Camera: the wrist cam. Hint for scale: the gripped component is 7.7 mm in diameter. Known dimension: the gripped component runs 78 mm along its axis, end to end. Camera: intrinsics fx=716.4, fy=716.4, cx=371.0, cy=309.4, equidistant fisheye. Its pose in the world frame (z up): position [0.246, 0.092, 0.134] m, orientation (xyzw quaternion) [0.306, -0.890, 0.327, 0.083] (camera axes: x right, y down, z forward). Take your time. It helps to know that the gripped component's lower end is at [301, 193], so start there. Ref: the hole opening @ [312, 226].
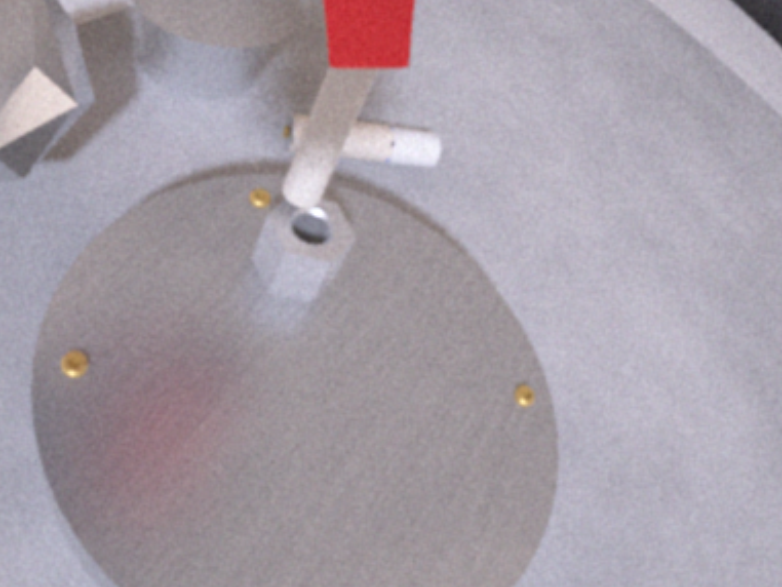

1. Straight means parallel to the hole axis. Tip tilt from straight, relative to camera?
2° toward the camera.
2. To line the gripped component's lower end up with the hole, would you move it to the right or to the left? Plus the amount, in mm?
4.5 mm right
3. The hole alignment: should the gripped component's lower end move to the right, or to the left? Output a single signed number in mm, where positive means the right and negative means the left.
4.5
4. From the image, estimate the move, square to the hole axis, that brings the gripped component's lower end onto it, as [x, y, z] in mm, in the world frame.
[-5.7, 3.0, 0.0]
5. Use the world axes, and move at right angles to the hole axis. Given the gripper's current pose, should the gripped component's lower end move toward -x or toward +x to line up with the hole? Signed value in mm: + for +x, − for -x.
-5.7
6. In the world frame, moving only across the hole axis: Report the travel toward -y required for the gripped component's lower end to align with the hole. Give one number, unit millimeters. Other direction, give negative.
-3.0
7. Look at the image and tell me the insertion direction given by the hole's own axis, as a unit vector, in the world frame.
[0.00, 0.00, -1.00]
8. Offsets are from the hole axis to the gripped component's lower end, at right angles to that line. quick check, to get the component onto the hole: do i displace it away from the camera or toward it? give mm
toward the camera, 4.6 mm
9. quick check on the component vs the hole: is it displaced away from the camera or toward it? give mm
away from the camera, 4.6 mm
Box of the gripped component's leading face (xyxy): [282, 178, 320, 207]
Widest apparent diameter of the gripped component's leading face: 39 px
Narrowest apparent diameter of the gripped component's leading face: 27 px
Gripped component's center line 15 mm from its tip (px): [324, 137]
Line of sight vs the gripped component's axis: 47 degrees
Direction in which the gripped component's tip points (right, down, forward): [-0.34, 0.56, 0.75]
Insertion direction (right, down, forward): [-0.35, 0.53, 0.77]
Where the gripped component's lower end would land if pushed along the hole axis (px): [297, 201]
